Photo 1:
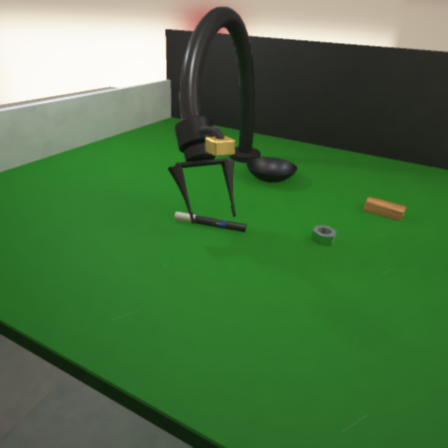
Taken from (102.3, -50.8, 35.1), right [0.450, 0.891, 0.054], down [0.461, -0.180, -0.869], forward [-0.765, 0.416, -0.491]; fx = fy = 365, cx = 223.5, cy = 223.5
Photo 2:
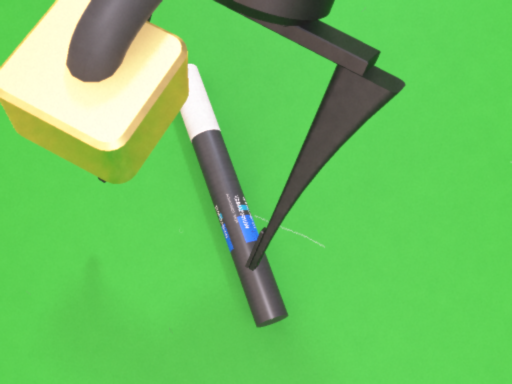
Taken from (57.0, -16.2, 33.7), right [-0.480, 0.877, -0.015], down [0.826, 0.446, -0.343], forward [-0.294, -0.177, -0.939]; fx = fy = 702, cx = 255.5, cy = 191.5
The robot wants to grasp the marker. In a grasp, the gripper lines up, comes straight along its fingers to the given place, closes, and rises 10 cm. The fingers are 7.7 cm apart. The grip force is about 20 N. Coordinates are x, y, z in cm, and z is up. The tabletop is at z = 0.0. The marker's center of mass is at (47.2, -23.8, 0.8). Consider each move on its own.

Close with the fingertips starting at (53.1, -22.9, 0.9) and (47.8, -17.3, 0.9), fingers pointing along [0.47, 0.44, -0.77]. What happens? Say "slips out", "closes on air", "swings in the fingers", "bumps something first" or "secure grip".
secure grip

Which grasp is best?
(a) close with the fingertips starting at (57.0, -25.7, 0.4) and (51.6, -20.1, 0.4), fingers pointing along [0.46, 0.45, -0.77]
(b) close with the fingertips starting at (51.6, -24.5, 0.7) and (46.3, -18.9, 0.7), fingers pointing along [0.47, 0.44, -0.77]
(b)

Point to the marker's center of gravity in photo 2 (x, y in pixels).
(224, 188)

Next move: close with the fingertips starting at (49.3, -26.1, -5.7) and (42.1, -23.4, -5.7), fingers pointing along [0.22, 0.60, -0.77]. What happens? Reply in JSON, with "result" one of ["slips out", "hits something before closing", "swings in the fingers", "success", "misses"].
{"result": "hits something before closing"}

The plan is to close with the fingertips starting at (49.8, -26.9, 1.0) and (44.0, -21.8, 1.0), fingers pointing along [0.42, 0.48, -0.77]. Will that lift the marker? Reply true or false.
true
